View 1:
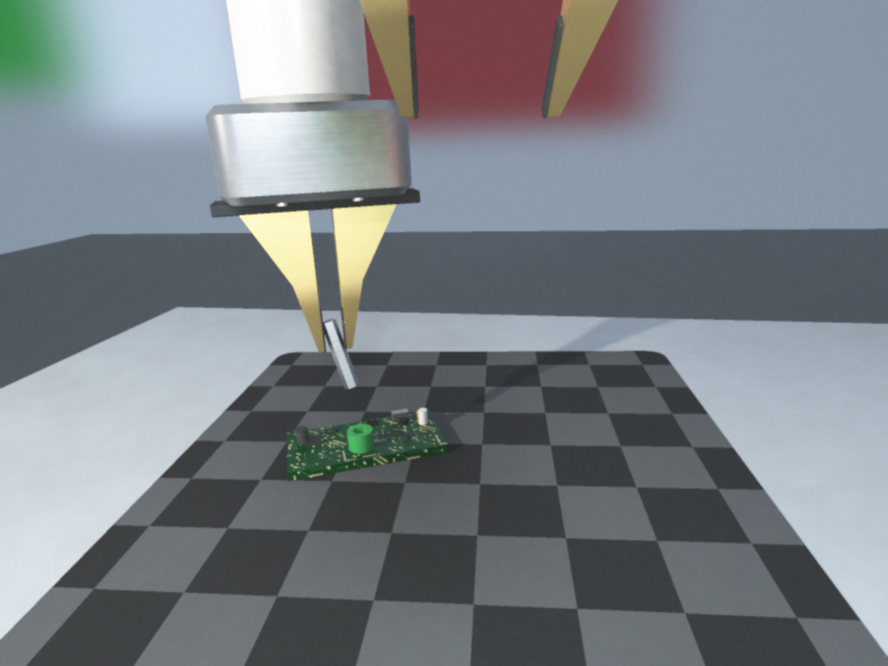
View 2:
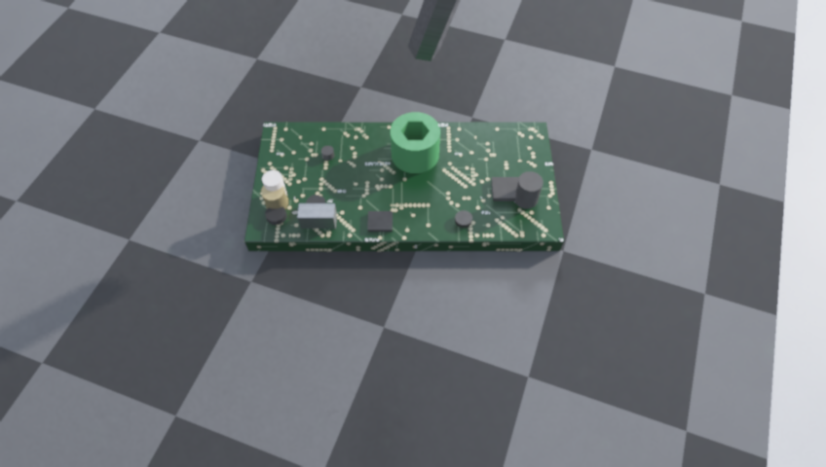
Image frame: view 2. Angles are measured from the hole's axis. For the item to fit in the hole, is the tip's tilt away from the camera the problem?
Yes
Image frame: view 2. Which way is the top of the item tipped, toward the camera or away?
toward
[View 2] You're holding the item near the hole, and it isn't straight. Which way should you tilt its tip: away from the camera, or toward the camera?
toward
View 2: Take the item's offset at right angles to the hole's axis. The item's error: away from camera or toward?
Away from the camera.
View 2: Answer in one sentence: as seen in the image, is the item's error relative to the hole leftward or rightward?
Its error is rightward.
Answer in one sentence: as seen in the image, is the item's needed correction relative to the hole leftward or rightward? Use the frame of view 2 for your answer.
Its needed correction is leftward.
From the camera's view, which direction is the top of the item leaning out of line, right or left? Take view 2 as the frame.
Right
